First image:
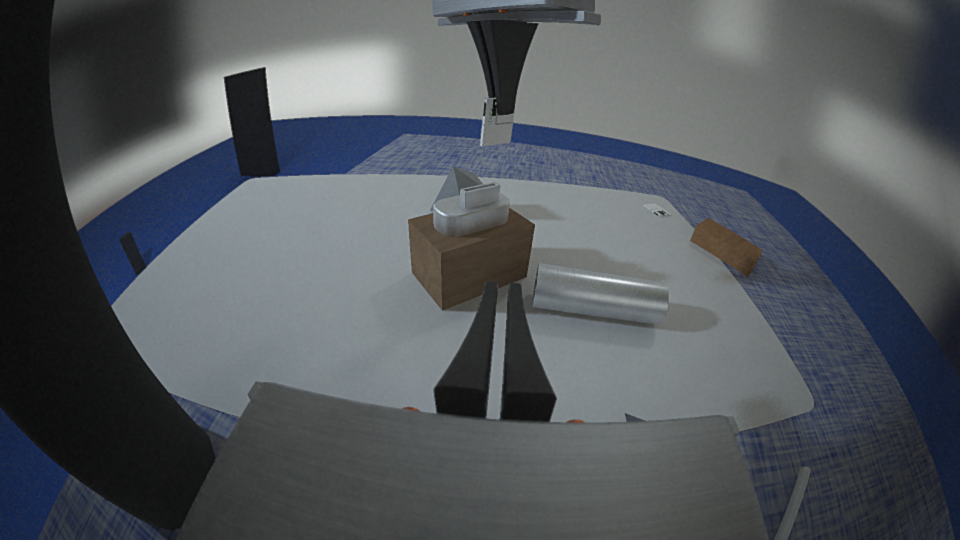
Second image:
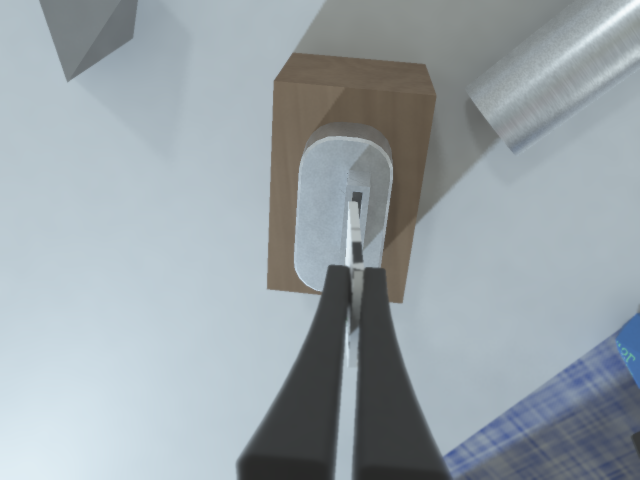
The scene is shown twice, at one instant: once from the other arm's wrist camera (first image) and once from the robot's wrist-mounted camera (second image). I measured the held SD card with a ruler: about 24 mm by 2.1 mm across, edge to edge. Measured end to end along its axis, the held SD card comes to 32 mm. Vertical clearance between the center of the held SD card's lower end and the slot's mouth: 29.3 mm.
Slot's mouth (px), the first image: (480, 187)
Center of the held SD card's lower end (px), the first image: (495, 144)
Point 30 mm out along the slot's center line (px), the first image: (483, 144)
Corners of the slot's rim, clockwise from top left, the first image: (464, 189), (494, 183), (496, 184), (466, 191)
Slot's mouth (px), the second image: (353, 230)
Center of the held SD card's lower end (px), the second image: (350, 245)
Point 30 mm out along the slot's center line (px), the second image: (349, 282)
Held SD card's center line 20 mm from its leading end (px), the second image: (353, 289)
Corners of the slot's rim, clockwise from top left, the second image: (352, 191), (362, 192), (354, 266), (345, 265)
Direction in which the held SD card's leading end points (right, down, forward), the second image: [0.02, -0.47, 0.88]
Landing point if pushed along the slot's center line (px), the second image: (354, 198)
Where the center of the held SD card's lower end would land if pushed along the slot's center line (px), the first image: (492, 184)
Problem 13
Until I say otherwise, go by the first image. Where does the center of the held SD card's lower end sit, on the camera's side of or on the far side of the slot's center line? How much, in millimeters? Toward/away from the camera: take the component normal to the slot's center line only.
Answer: 6.7 mm to the far side
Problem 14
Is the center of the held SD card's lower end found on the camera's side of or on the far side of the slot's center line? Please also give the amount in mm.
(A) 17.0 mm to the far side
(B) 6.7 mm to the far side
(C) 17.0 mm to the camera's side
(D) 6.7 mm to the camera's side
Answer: B
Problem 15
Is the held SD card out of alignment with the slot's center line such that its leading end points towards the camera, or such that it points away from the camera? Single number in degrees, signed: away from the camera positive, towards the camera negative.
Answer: +3
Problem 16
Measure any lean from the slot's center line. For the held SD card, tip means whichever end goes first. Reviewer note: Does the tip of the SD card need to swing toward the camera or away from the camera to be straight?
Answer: The tip needs to swing 3° toward the camera.
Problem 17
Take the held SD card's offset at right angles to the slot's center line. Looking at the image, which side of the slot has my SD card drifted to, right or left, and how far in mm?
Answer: Right, 8.0 mm
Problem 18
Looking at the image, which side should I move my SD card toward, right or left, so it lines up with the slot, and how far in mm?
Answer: Left, 8.0 mm
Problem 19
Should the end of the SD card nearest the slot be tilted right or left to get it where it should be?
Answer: right
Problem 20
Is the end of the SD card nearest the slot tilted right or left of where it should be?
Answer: left
